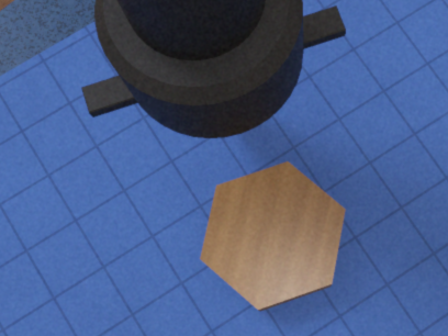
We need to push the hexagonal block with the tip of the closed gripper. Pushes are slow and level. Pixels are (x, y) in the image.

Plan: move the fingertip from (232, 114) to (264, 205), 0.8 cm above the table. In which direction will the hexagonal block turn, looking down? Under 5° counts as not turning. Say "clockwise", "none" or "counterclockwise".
none
